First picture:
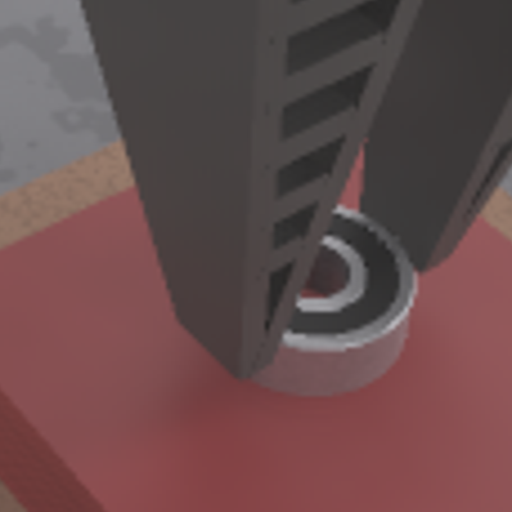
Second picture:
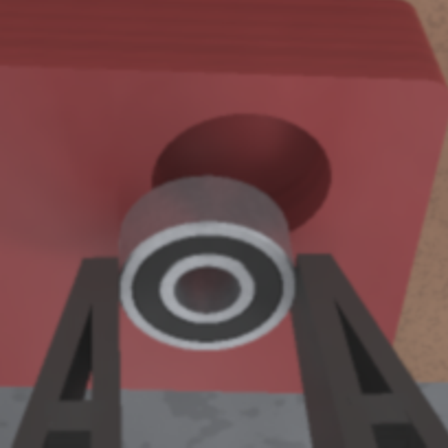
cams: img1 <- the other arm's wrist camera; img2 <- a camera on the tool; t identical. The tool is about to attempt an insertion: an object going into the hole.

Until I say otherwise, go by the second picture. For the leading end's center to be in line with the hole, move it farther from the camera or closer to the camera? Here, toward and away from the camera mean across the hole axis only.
closer
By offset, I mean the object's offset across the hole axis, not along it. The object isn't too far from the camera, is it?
Yes, it is.
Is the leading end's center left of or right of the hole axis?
left
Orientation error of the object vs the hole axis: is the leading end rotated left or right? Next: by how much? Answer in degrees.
right, 0.5 degrees
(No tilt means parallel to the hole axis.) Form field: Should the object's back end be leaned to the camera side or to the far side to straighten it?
The back end should be leaned 2.0° to the far side.
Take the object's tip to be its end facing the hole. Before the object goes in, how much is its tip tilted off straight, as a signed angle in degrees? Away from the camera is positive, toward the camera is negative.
+2.0°
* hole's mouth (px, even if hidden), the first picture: (272, 251)
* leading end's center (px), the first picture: (304, 318)
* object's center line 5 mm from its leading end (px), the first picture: (309, 284)
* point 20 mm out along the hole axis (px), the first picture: (296, 113)
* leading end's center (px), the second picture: (204, 240)
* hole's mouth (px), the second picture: (241, 181)
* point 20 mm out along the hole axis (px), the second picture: (261, 336)
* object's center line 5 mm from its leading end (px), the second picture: (206, 274)
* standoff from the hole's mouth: 0.5 mm
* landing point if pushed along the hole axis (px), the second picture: (203, 236)
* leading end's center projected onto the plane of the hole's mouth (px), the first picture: (303, 321)
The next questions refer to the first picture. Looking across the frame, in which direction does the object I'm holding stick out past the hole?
To the right.
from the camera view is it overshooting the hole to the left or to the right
to the right
